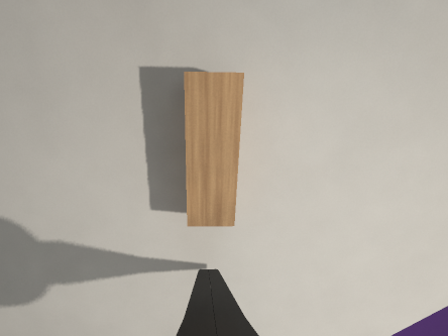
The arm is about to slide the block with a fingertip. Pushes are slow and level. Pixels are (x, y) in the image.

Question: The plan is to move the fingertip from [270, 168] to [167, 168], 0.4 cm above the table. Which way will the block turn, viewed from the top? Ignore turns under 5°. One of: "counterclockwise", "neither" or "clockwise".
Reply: clockwise
